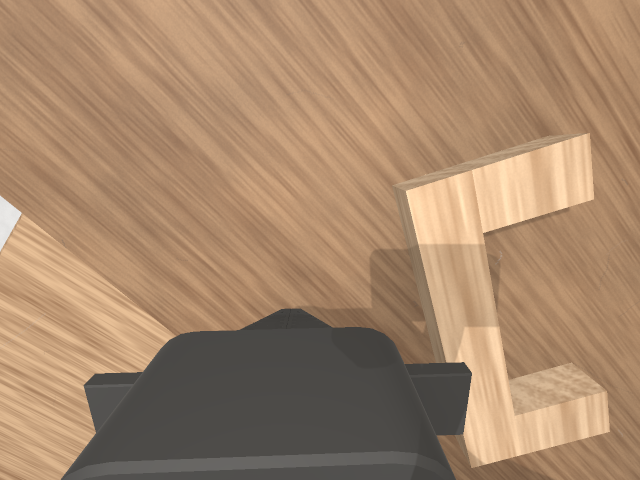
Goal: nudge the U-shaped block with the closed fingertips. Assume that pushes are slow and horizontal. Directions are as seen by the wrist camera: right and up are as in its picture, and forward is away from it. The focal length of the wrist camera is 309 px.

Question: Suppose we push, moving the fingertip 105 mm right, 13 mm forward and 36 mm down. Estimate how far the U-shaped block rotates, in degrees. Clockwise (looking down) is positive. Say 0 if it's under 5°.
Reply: -21
